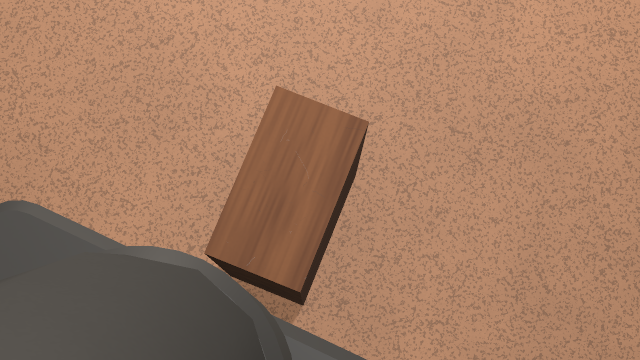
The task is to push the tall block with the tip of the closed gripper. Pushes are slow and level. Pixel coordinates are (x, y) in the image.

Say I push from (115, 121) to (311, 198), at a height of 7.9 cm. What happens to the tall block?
It starts to tip over.
